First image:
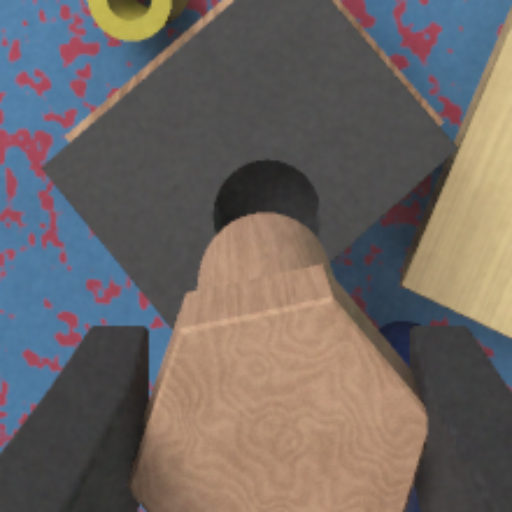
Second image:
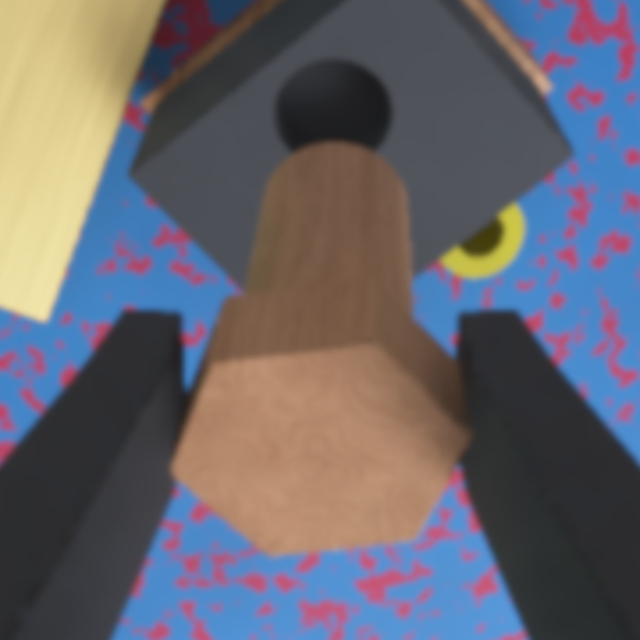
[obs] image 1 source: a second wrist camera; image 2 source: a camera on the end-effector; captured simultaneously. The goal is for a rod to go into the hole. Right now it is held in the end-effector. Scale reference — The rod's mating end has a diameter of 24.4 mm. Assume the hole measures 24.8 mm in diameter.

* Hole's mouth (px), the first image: (267, 215)
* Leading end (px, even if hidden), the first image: (264, 278)
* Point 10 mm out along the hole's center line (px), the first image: (266, 226)
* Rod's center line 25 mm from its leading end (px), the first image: (269, 323)
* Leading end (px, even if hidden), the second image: (335, 202)
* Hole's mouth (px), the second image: (333, 114)
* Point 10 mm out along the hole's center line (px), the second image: (333, 132)
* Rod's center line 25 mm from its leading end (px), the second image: (330, 273)
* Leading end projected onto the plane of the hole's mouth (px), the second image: (332, 109)
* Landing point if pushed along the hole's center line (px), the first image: (267, 220)

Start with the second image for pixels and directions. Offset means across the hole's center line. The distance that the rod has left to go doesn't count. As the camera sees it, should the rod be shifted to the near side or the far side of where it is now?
the far side

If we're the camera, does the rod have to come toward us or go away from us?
away from us

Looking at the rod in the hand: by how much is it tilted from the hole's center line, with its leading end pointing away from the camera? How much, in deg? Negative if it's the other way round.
0

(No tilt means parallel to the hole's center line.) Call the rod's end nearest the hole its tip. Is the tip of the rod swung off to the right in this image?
Yes.

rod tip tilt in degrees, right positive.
2
